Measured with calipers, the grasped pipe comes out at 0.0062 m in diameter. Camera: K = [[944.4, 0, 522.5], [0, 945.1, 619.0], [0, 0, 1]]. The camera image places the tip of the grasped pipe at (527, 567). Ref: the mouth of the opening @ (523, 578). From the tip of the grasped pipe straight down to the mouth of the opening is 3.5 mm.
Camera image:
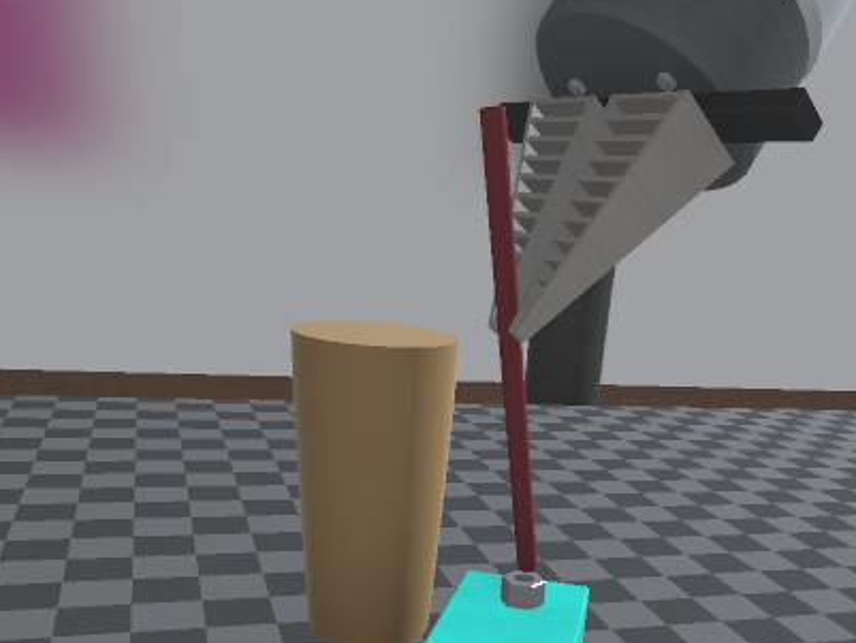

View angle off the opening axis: 69 deg
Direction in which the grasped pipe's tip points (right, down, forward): [0.07, 0.83, 0.56]
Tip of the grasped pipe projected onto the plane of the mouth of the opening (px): (526, 577)
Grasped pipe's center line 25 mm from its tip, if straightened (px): (535, 489)
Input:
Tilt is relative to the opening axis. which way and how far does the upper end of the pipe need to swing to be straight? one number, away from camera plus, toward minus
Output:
+11°
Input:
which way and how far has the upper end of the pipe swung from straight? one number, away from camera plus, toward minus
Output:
-11°
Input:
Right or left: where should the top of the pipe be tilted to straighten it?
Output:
right
